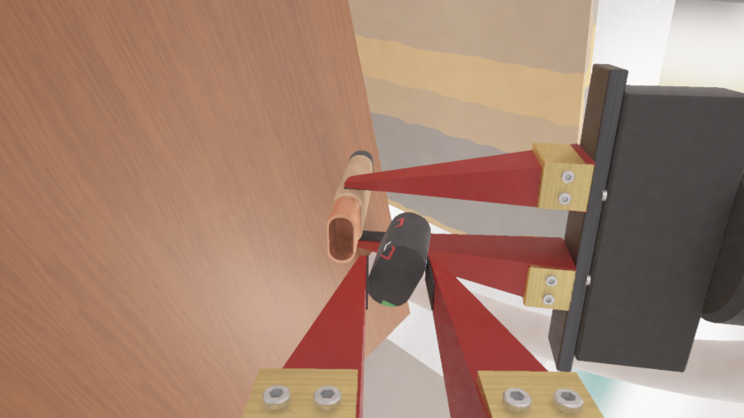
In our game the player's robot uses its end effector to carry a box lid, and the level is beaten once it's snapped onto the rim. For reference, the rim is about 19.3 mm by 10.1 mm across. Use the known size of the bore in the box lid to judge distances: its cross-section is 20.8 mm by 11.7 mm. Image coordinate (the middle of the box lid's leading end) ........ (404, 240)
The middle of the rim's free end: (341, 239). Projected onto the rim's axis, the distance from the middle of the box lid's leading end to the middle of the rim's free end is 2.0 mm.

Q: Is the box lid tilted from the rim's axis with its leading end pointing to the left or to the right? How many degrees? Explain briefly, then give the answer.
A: Leading end at (404, 240)
20 mm back along its center line: (396, 271)
If it were straight, that would be at (403, 267)
The difference has a component of 6.4 px to the left
At about 3.16 px/mm, that's 6.4 / 3.16 = 2.0 mm
Its tail end leans asin(2.0 / 20) = 6° that way, so its leading end points to the right
=> 6° right
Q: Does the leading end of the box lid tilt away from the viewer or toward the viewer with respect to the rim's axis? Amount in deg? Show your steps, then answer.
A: Leading end at (404, 240)
20 mm back along its center line: (396, 271)
If it were straight, that would be at (403, 267)
The difference has a component of 6.0 px away from the viewer
At about 2.8 px/mm, that's 6.0 / 2.8 = 2.1 mm
Its tail end leans asin(2.1 / 20) = 6° that way, so its leading end points toward the viewer
=> 6° toward
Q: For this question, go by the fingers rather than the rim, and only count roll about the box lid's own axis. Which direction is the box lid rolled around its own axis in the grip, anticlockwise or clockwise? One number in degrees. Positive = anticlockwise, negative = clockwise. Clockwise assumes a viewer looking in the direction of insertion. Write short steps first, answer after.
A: Across its leading end, its midline runs from (385, 232) to (422, 249)
Square in the fingers, that would run from (384, 238) to (424, 242)
So it's rolled about 22° clockwise
=> -22
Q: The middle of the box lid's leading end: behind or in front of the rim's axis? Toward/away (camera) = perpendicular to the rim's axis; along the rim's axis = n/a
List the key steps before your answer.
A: Leading end at (404, 240), rim at (341, 239)
Gap along the axis ≈ 2.0 mm
Pushed straight on, it lands at (404, 238)
Its miss has a component of 10.9 px toward the viewer
Scale that way ≈ 2.52 px/mm
Offset = 10.9 / 2.52 = 4.3 mm
=> In front
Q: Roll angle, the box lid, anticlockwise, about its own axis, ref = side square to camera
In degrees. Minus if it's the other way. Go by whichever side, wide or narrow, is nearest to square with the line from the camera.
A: -12
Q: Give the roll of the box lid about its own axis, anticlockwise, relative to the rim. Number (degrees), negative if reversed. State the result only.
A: -23
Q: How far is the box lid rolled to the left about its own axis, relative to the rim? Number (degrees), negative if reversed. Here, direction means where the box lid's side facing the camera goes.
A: -23
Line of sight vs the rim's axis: 26°
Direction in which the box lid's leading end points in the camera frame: [0.18, -0.44, 0.88]
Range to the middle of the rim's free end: 17.9 cm
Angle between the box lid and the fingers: 13°
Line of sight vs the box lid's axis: 31°
